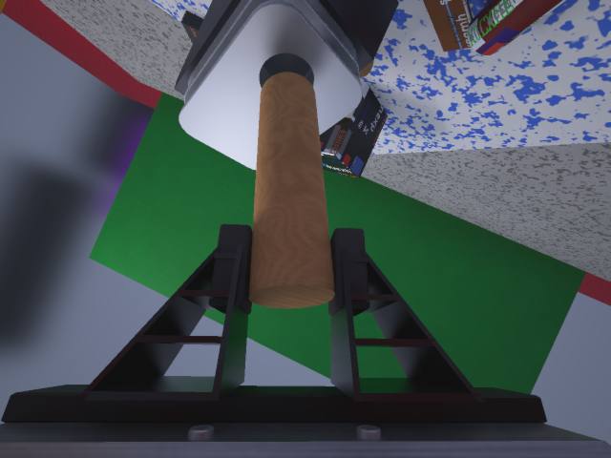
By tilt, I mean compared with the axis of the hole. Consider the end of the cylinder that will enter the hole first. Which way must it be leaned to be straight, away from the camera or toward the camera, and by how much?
Toward the camera, 3°
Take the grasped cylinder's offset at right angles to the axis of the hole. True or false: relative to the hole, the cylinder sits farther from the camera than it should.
True
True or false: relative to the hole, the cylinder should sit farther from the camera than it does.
False
